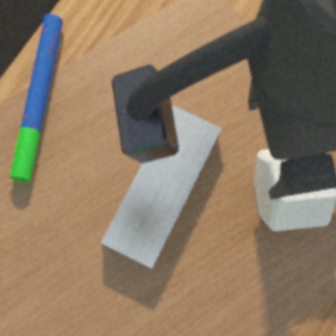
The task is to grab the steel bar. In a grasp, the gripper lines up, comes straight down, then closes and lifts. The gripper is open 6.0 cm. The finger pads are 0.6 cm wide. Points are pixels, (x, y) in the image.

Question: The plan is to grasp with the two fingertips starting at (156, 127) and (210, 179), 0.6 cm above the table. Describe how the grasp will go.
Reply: It swings in the fingers, since they grip too far from its center of mass.
